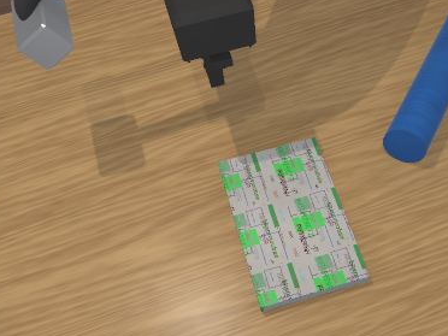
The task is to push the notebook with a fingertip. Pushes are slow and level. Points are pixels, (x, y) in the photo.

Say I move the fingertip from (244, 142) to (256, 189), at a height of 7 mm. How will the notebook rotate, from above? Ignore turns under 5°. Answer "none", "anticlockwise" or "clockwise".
anticlockwise
